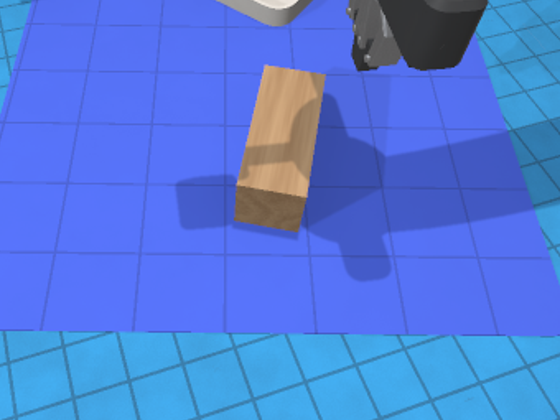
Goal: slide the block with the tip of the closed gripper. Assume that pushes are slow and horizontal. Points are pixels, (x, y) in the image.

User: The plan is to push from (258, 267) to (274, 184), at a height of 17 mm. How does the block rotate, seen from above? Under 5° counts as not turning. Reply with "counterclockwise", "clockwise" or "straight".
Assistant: straight
